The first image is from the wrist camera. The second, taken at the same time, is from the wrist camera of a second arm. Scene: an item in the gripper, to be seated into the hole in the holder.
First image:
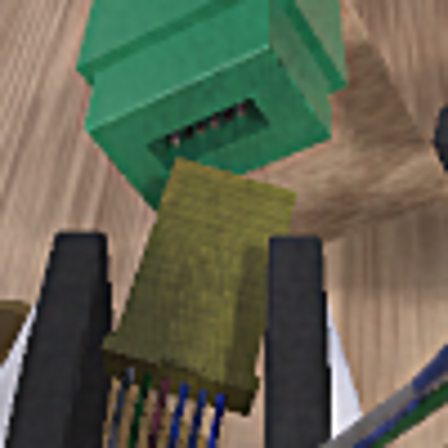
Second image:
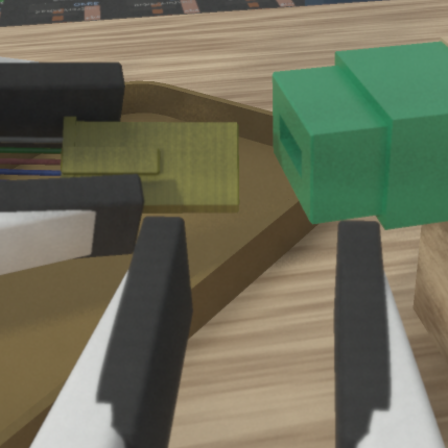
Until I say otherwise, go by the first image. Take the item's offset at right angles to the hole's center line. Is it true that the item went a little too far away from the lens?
No

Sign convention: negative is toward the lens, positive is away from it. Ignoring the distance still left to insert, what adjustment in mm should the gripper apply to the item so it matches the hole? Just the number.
0.6

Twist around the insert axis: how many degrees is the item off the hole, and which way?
41°, clockwise

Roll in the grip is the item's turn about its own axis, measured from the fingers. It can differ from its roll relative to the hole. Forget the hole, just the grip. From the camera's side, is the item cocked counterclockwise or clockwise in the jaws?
clockwise

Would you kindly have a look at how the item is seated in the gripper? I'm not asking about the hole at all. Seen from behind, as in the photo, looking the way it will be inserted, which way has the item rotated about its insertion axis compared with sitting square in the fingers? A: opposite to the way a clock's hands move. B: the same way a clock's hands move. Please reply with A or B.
B

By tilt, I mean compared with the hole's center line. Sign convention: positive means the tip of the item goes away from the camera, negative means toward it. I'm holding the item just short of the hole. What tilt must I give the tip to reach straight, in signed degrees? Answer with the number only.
4

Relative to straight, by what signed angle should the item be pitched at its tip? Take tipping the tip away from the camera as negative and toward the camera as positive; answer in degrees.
-4°

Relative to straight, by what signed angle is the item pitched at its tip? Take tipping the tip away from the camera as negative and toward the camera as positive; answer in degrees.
+4°

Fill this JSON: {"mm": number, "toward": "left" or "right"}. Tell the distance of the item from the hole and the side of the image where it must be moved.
{"mm": 3.7, "toward": "left"}

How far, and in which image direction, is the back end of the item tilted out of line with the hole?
10° to the left

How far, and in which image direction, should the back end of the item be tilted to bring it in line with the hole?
10° to the right
